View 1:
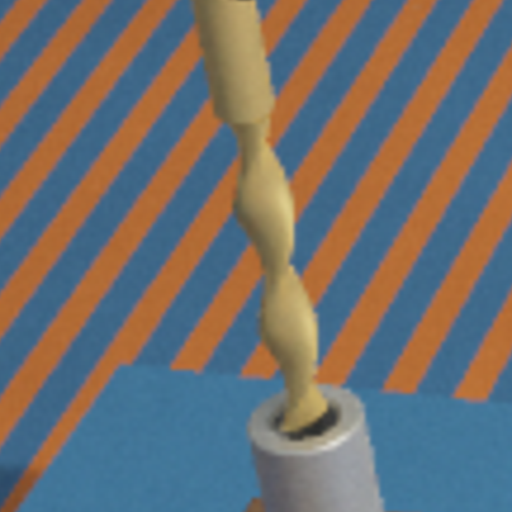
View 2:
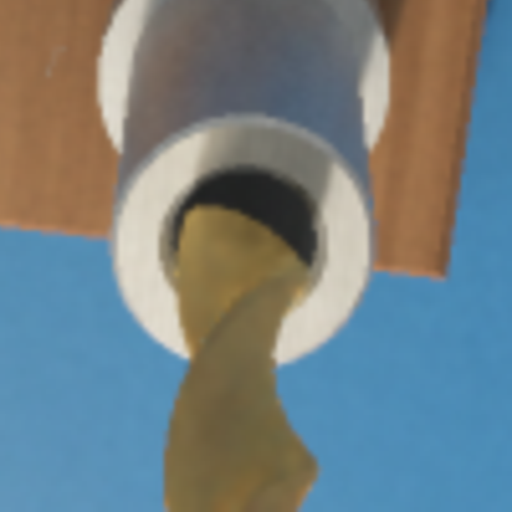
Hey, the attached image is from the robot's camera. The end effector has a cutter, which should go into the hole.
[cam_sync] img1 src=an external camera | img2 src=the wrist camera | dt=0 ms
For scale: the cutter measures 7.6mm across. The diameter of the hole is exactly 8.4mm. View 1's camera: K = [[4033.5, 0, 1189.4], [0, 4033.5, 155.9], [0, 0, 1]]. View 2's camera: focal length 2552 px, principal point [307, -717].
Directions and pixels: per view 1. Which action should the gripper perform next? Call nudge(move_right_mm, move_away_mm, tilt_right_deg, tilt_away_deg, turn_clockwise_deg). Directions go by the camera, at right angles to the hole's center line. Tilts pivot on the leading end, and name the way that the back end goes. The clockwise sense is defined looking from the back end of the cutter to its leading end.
nudge(0.0, 0.0, 0, 0, 0)
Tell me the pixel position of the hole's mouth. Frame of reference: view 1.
[304, 417]
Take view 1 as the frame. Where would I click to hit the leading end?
[304, 416]
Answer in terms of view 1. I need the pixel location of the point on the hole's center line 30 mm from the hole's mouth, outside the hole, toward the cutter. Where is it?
[267, 231]
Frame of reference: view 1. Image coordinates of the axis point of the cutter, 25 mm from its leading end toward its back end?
[274, 262]
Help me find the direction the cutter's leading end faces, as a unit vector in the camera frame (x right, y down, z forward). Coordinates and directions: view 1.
[0.03, 0.83, 0.56]
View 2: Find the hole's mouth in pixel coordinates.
[243, 246]
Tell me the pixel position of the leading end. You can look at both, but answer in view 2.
[243, 247]
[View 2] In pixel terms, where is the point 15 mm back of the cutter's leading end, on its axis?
[242, 389]
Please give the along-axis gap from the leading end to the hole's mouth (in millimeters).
0.2
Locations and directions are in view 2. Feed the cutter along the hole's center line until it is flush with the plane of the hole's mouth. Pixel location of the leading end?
[243, 246]
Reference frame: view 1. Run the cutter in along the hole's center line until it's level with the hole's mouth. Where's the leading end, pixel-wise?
[304, 417]
